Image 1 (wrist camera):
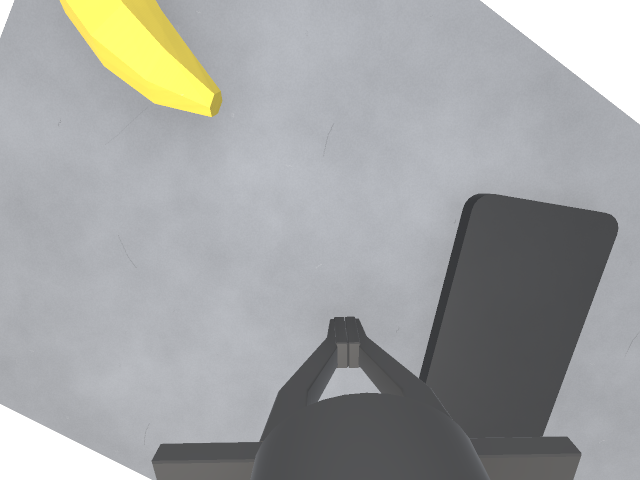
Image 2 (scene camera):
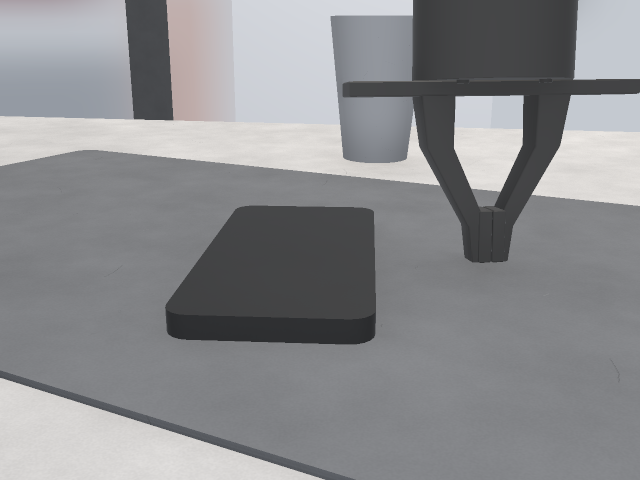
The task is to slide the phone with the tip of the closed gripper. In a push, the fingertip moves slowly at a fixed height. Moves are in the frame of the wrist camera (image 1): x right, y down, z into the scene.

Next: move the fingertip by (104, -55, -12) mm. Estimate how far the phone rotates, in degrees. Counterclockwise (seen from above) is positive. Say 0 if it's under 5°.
-30

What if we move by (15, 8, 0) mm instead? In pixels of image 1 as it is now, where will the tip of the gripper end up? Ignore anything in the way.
(373, 343)

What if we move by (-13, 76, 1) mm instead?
(320, 468)

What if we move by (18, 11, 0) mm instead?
(378, 347)
